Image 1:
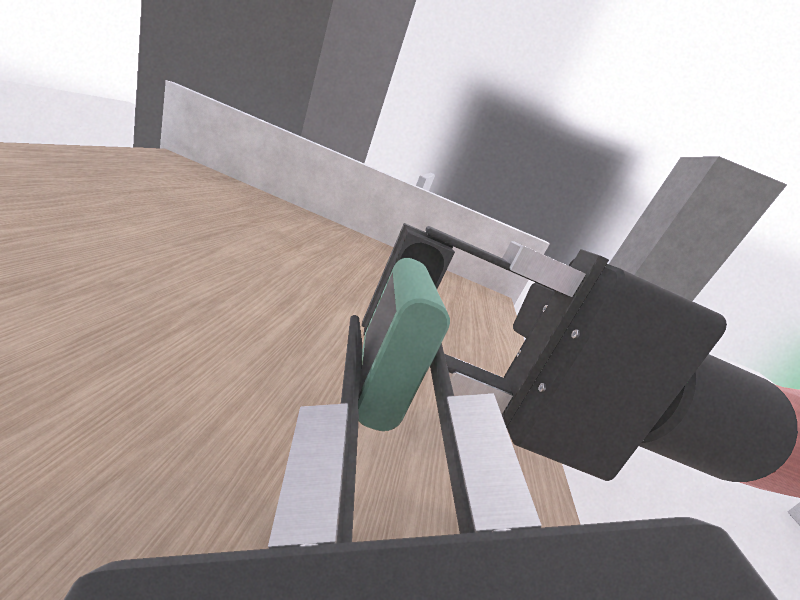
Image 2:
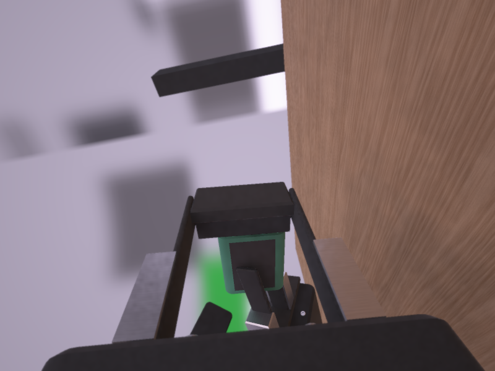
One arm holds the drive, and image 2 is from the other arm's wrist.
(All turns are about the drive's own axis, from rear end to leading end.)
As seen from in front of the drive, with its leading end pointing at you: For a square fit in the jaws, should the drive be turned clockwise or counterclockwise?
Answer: clockwise
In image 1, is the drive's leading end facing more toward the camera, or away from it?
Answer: away
